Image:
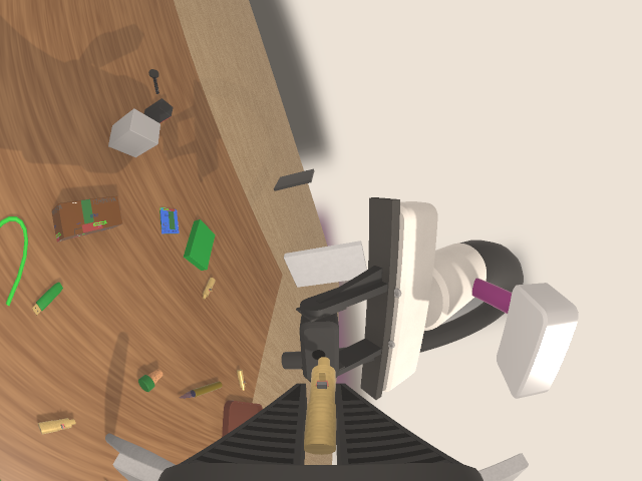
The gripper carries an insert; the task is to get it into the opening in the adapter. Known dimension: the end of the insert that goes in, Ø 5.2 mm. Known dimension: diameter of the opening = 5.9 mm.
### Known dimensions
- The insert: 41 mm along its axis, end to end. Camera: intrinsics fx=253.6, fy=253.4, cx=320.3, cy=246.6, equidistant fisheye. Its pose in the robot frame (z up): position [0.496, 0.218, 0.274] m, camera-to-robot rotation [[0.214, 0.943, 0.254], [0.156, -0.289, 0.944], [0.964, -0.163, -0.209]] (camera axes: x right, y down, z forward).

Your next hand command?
Swing the insert's rear end 3 deg to the right and 8 deg nearer to the camera, pivoting on its tip. Shift the insert 2.4 mm to the left and 1.4 mm further from the camera. Then push it straight in.
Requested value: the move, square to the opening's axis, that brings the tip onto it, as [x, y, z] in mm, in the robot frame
[0.8, -0.4, -2.6]
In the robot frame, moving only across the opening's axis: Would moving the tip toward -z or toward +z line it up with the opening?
-z
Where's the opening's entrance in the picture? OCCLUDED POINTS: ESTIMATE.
(318, 355)
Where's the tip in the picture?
(324, 360)
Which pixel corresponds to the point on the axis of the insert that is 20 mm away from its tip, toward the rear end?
(322, 399)
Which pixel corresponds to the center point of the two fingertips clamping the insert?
(320, 396)
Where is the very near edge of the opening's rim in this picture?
(318, 350)
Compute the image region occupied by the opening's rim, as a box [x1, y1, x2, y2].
[312, 350, 325, 359]
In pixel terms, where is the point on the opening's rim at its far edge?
(318, 359)
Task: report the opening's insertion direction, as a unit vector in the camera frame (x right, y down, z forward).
[0.00, -0.26, 0.97]
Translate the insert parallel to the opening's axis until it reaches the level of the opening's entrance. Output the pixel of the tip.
(324, 352)
